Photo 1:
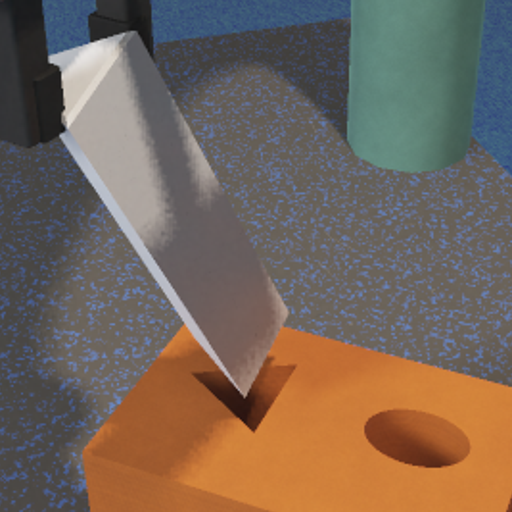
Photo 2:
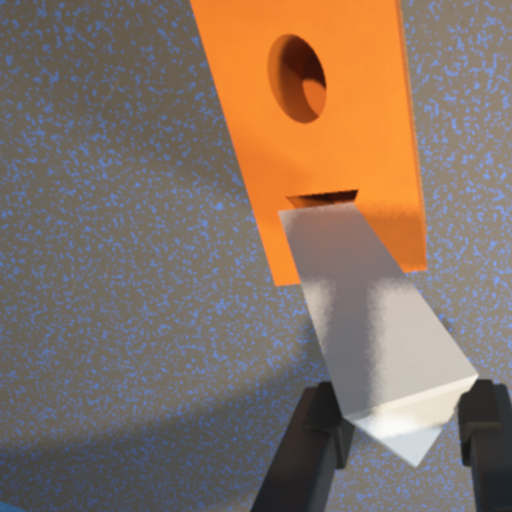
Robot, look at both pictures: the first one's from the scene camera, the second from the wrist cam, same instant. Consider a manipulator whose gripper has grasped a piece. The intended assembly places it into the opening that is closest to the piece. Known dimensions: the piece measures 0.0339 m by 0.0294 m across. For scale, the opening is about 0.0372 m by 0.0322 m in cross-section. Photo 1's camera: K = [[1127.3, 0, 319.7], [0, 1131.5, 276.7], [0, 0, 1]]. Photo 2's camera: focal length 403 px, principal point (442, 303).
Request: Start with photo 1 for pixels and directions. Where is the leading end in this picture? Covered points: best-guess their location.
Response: (243, 350)

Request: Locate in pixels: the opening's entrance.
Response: (247, 389)

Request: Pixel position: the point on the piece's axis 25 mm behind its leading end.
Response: (216, 307)

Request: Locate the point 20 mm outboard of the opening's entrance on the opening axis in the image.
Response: (246, 343)

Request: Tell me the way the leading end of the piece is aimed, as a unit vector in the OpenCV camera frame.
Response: [0.29, 0.59, 0.75]

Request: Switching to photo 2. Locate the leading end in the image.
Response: (318, 225)

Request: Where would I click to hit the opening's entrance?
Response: (326, 214)

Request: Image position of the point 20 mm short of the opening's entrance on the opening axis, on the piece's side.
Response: (317, 224)

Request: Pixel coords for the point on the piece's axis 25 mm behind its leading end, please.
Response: (330, 247)

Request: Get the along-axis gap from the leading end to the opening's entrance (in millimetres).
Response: 16

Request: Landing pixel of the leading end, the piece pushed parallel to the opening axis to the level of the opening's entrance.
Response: (326, 217)

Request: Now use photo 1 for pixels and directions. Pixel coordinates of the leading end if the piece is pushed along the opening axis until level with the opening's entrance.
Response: (244, 386)

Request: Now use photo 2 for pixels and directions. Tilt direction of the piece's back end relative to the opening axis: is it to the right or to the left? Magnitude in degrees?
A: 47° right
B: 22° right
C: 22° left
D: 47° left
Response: B

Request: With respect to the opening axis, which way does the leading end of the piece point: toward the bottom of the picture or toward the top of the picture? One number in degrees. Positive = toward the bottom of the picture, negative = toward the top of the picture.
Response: -9

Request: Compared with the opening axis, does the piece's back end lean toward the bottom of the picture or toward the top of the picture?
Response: down

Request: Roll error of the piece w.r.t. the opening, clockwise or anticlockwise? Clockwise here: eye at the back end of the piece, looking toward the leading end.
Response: clockwise

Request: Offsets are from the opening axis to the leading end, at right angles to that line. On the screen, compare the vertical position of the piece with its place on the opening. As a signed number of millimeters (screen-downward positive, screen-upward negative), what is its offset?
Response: +2 mm
